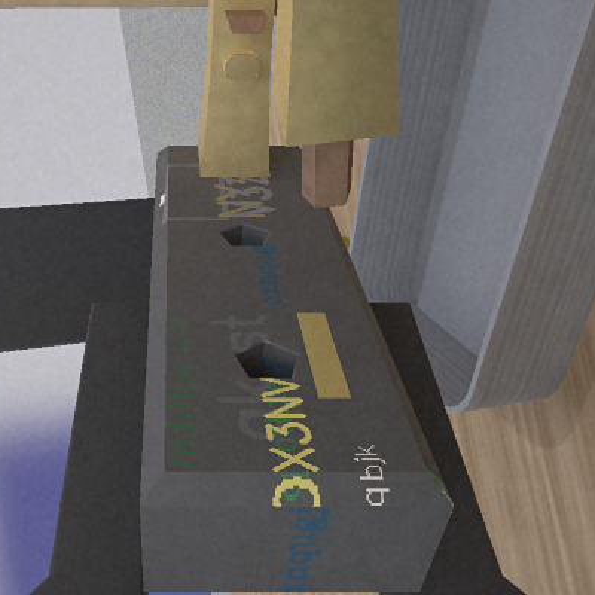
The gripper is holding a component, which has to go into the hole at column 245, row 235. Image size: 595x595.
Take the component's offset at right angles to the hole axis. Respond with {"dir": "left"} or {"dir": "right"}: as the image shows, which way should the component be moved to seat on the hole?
{"dir": "left"}

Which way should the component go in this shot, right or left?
It should go left.

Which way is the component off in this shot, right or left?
It's off to the right.

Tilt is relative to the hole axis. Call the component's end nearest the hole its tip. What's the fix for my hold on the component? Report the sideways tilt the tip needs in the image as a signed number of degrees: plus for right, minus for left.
-7°

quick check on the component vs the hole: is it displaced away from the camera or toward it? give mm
toward the camera, 8 mm

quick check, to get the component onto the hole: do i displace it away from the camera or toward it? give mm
away from the camera, 8 mm

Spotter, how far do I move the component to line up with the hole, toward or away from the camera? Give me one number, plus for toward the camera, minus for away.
-8 mm

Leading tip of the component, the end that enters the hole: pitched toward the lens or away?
Away

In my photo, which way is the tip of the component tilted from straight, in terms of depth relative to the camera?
Away from the camera
